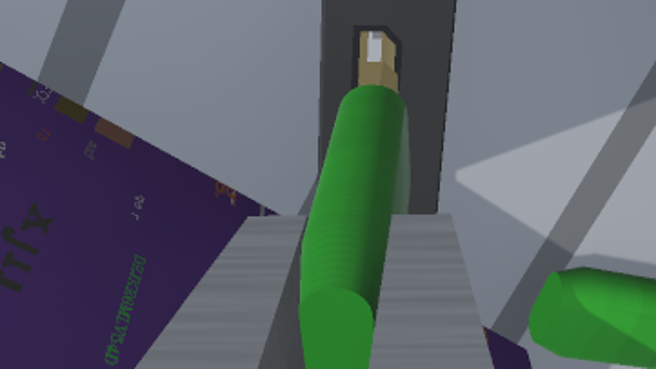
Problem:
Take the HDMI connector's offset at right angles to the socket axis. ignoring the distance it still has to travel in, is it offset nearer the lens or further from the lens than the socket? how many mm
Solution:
further from the lens, 2 mm

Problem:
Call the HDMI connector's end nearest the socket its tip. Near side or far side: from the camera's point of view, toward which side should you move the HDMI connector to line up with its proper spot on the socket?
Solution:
Near side

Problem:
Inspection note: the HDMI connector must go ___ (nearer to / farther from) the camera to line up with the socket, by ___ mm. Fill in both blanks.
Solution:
Nearer to, 2 mm

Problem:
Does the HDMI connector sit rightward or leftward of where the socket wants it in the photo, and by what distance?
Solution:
Rightward, 1 mm

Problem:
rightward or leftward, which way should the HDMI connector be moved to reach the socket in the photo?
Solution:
leftward

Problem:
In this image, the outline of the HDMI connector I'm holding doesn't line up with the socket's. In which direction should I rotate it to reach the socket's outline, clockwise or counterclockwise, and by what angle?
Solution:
Clockwise, 6°.

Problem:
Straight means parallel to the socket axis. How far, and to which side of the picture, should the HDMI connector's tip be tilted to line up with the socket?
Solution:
11° to the left

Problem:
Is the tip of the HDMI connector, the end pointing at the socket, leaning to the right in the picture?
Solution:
Yes

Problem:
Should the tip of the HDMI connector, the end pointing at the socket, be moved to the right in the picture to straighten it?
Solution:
No

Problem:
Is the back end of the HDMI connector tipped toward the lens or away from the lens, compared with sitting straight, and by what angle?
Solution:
Toward the lens, 2°

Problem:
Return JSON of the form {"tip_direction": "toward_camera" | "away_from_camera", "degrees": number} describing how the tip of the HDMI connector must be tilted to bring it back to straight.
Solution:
{"tip_direction": "toward_camera", "degrees": 2}

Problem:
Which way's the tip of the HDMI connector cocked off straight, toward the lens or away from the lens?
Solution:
Away
